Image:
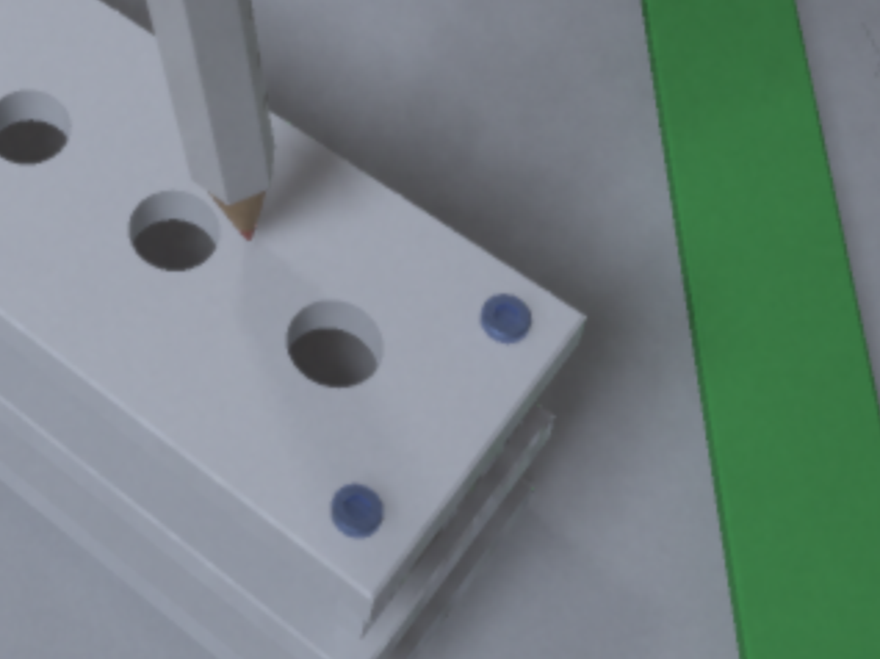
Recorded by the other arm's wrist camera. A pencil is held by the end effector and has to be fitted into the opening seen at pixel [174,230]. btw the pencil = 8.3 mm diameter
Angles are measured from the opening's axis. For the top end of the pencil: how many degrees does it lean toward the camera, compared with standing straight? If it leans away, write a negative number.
+7°
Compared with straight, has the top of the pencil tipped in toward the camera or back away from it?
It has tipped 7 degrees in toward the camera.
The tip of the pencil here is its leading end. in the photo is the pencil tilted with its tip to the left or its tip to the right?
right
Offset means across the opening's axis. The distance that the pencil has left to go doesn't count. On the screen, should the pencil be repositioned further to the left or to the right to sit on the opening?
It should be repositioned further to the left.
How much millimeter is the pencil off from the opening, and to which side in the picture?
7.3 mm to the right
